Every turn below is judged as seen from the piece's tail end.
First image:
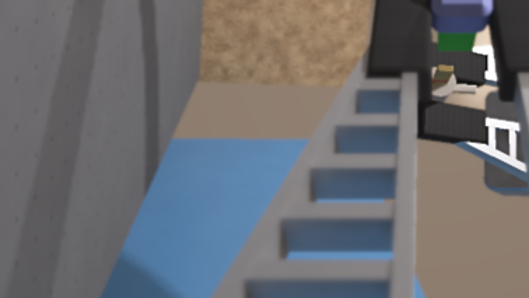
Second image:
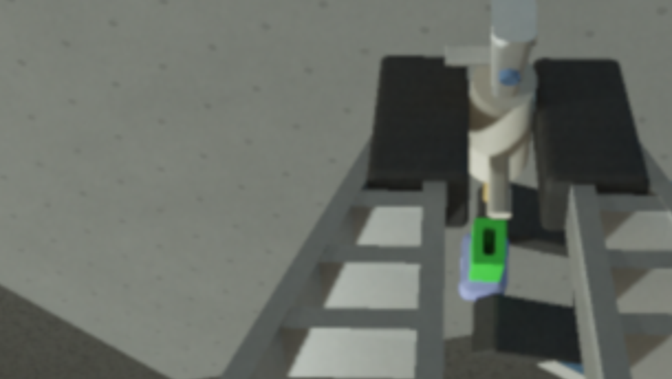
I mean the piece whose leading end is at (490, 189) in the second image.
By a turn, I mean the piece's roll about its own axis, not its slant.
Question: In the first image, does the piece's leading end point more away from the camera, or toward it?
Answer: toward
